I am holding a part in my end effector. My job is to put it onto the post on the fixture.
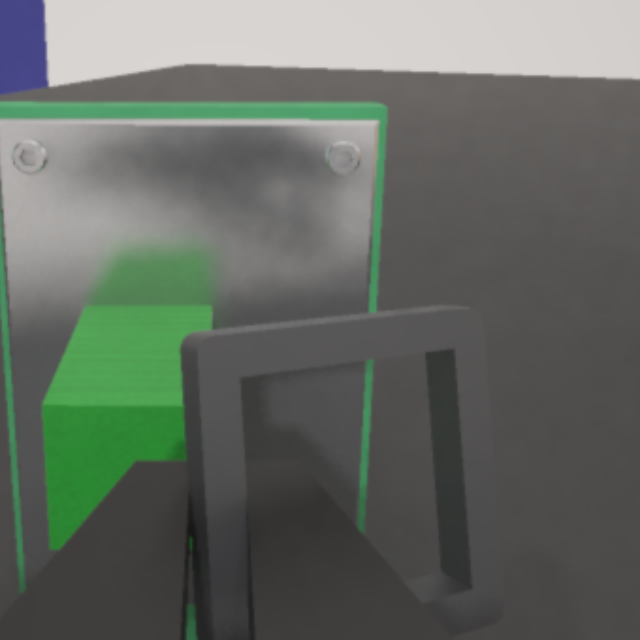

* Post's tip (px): (127,479)
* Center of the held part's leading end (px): (335,476)
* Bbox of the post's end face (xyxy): [42, 405, 209, 549]
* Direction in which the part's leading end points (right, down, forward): [-0.38, 0.07, 0.92]
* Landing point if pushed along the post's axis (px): (304,352)
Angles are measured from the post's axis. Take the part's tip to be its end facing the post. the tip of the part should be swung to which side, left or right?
right
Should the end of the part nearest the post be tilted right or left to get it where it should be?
right
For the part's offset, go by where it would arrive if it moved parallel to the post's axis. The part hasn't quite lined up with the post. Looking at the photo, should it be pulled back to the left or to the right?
It should be pulled back to the left.
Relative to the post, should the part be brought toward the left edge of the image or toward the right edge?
It should be brought toward the left edge.
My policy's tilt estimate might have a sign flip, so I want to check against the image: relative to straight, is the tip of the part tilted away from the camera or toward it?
The tip is tilted away from the camera.
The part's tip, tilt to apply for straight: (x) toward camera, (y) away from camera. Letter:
x
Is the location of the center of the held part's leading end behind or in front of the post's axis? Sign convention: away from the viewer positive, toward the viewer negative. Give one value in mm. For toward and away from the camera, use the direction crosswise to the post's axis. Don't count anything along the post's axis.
-17
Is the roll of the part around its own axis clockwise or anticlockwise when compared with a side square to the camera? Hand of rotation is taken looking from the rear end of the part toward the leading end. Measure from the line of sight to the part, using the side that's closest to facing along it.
Anticlockwise
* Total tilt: 29 deg
